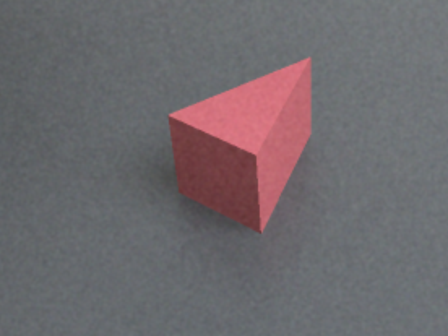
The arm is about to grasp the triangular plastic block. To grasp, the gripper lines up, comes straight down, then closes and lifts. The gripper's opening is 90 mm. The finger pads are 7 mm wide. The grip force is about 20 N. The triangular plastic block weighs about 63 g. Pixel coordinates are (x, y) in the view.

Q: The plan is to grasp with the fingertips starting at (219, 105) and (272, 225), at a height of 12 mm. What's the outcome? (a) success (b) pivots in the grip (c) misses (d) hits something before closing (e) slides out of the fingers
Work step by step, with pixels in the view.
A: Way in: clear.
The fingers overlap it by 31 mm from their tips.
Width at the pads: 48 mm
Once gripped, the pads press on it about 10° from head-on.
Weight: about 63 g
Center of mass: (249, 147), 10 mm horizontally from the middle of where it's gripped
The pads can hold that.
Answer: a
